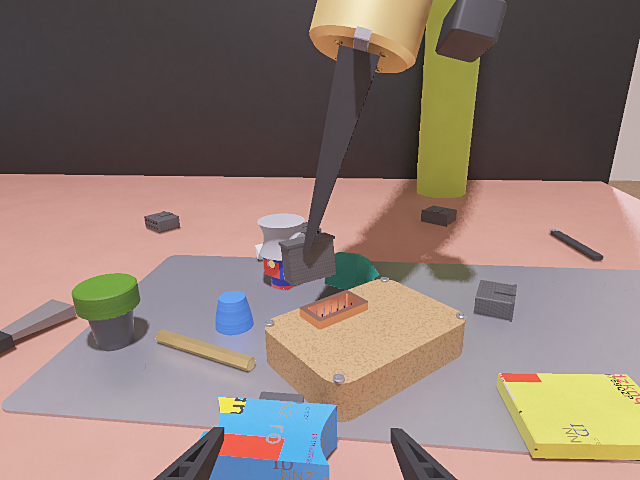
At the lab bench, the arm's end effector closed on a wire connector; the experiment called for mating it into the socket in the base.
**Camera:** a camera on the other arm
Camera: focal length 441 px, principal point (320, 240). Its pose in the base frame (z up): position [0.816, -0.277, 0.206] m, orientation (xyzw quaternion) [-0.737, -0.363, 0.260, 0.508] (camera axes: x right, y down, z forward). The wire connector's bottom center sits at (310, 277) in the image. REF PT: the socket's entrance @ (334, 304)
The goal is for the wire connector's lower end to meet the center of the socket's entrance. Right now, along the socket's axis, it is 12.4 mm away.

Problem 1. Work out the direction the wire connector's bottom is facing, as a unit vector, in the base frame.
[0.13, 0.00, -0.99]
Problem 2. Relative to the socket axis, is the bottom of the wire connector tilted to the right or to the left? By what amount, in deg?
5° right
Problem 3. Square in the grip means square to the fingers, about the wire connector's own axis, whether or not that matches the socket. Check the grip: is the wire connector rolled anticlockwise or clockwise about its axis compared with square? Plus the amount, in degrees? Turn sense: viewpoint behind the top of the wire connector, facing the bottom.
29° anticlockwise
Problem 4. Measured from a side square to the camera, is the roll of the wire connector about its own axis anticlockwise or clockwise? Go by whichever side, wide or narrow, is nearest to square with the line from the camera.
Anticlockwise
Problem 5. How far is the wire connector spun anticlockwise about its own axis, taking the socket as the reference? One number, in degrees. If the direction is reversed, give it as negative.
-10
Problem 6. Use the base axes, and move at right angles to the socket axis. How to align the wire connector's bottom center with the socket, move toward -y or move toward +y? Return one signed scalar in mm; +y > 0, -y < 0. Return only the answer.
3
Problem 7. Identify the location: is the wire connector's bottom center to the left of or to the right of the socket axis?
Left
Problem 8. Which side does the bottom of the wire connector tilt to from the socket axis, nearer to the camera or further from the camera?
Nearer
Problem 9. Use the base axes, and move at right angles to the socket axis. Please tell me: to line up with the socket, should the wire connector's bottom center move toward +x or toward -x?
+x
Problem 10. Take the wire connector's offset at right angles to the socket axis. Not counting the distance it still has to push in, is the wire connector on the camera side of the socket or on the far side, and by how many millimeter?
On the far side, 16 mm.
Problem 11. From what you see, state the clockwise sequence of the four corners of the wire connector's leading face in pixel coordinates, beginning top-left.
(284, 280), (327, 269), (337, 274), (292, 286)
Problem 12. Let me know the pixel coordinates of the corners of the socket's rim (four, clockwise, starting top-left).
(306, 308), (346, 293), (361, 301), (320, 317)
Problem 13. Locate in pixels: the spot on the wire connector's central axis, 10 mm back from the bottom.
(309, 263)
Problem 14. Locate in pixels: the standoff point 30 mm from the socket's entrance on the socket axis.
(334, 262)
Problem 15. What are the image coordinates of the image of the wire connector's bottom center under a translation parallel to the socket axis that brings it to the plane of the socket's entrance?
(311, 293)
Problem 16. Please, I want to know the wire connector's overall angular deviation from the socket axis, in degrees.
7
